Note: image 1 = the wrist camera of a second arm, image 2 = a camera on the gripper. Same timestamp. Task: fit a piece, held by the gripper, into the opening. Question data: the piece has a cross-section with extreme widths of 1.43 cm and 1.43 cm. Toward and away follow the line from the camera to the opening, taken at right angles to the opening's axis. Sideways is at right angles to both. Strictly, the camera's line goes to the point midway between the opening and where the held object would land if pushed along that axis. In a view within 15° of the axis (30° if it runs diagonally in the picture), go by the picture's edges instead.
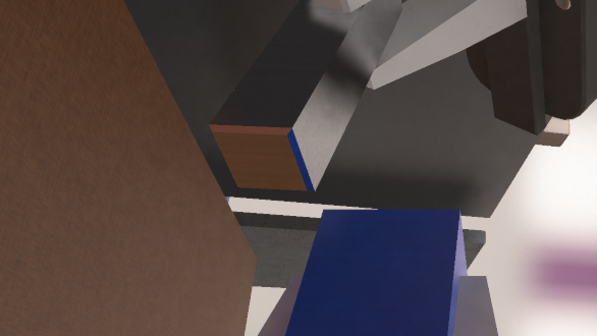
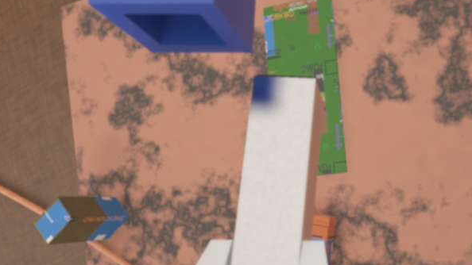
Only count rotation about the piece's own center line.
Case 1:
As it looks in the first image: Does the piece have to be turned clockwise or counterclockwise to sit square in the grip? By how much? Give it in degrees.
Counterclockwise, 1.7°
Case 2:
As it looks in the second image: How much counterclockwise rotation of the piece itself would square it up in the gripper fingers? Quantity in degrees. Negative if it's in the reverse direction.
-1.7
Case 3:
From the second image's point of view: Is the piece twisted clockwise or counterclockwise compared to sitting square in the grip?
Counterclockwise
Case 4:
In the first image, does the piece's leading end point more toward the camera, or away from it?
Toward
